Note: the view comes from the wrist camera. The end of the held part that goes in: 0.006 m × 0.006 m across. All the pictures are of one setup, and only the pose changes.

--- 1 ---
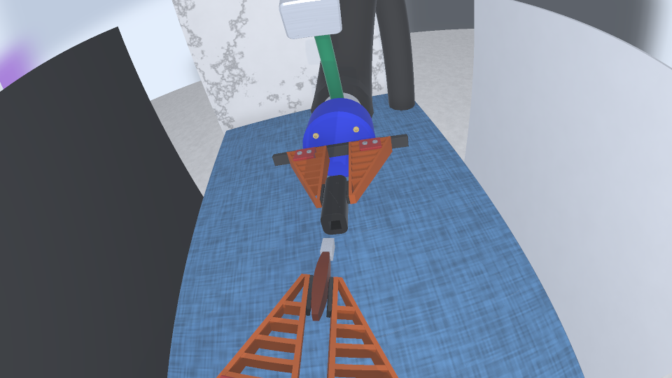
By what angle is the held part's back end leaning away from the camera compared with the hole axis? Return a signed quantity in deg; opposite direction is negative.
-11
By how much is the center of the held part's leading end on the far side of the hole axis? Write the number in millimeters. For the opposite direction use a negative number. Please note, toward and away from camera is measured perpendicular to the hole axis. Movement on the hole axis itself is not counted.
-1
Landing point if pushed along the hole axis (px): (330, 223)

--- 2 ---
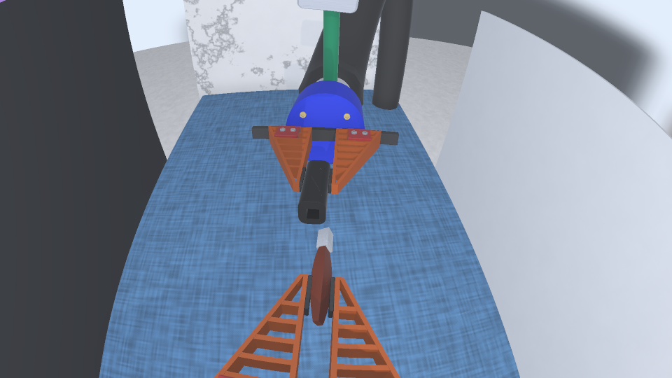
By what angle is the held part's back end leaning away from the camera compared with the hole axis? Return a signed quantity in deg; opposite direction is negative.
0
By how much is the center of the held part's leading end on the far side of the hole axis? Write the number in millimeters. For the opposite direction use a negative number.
6
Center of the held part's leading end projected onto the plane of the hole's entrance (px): (326, 224)

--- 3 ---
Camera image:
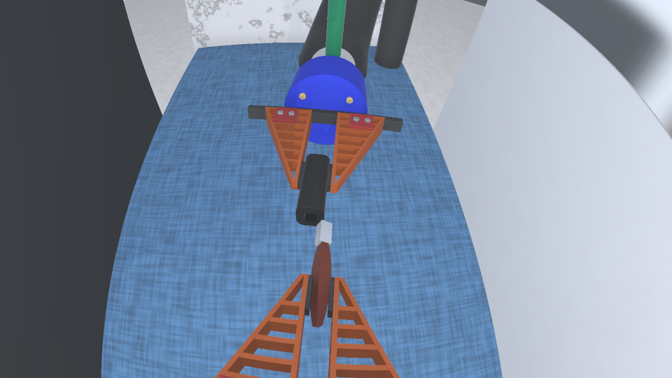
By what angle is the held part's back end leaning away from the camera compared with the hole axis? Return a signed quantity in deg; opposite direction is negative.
0
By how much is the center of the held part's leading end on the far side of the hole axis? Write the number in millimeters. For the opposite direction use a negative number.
-1
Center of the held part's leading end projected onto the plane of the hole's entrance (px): (324, 218)

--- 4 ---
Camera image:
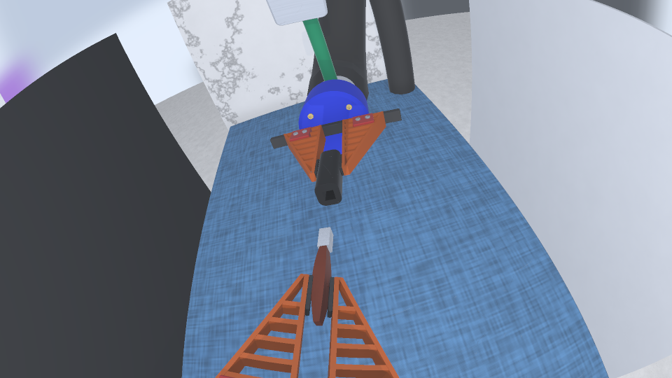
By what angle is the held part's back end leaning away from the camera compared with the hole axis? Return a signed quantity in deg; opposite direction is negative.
1
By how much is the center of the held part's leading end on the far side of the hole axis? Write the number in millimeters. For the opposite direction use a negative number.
1
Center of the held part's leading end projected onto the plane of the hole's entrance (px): (329, 197)

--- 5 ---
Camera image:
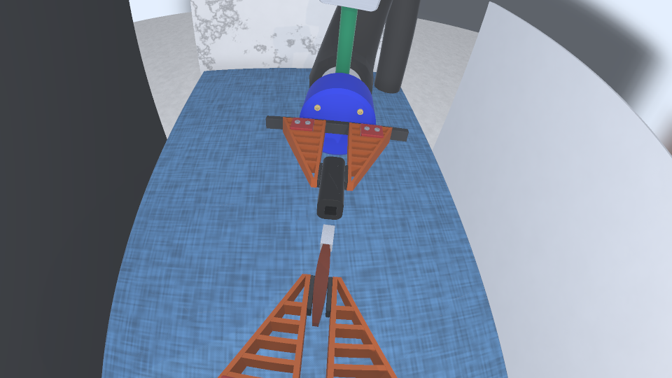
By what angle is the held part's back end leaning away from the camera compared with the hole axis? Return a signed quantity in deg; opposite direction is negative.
0
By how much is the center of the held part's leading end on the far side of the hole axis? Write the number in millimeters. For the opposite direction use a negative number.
-3
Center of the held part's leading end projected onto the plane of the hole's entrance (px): (330, 206)

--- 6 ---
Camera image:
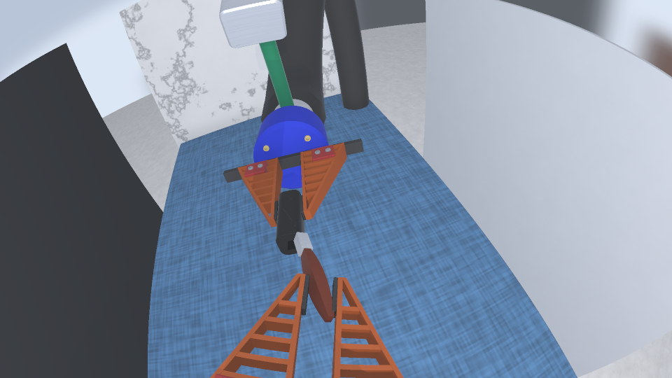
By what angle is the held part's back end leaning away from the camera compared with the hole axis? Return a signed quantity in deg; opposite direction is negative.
-3
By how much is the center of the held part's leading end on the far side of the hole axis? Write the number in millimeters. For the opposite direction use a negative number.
-8
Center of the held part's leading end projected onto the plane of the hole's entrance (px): (300, 234)
